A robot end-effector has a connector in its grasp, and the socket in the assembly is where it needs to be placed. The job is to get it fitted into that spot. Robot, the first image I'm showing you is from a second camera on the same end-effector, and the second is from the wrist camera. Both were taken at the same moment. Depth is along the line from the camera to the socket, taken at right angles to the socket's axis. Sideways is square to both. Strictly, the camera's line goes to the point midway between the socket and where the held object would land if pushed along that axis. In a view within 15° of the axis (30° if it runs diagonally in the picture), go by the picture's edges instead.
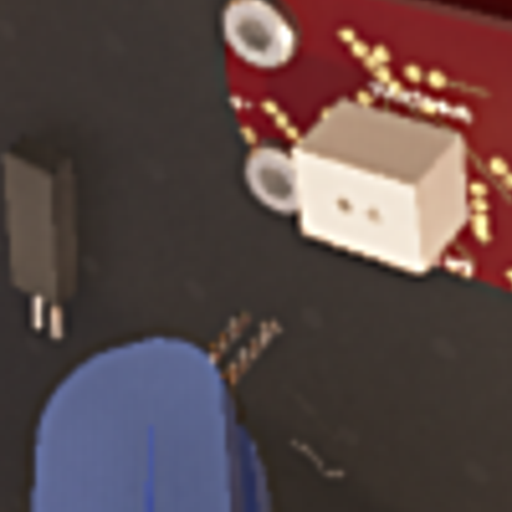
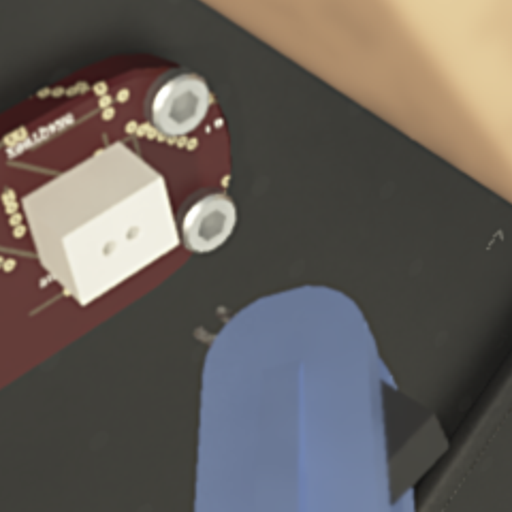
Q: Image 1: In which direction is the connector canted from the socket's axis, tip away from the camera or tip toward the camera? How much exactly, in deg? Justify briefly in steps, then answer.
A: Tip at (258, 320)
10 mm back along its center line: (176, 422)
If it were straight, that would be at (177, 409)
The difference has a component of 11.2 px away from the camera
At about 7.67 px/mm, that's 11.2 / 7.67 = 1.5 mm
Its tail end leans asin(1.5 / 10) = 9° that way, so its tip points toward the camera
Answer: 9 degrees toward
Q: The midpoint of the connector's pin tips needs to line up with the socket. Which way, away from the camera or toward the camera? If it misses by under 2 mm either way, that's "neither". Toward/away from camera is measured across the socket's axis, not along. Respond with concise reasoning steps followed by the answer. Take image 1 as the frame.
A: Image 1: tip at (258, 320), socket at (357, 210)
Image 2: tip at (209, 321), socket at (122, 241)
Let g be the gap along the axis, d the offset away from image 1's camera, and s the offset to the right in image 1
s ≈ 0.1 mm
In image 1 it looks 10.6 mm out along the axis: 0.77 g + 0.64 d = 10.6
In image 2 it looks 9.9 mm out along the axis: 0.72 g - 0.36 d - 0.6 s = 9.9
Solving: g = 13.8 mm, d = -0.1 mm
Answer: neither
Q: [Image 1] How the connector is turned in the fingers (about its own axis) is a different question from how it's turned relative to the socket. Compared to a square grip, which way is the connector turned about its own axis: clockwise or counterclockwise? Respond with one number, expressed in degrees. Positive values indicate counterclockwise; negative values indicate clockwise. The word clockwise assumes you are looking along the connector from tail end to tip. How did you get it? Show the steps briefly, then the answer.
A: Across its tip, its midline runs from (240, 314) to (277, 326)
Square in the fingers, that would run from (240, 314) to (277, 326)
So it's rolled about 0°
Answer: 0
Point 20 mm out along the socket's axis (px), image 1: (208, 374)
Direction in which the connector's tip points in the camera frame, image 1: [0.61, -0.57, 0.54]
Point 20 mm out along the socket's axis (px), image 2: (254, 361)
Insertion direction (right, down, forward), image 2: [-0.60, -0.33, 0.73]
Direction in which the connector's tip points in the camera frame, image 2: [-0.60, -0.18, 0.78]
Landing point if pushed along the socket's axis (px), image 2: (121, 241)
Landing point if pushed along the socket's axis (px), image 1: (357, 210)
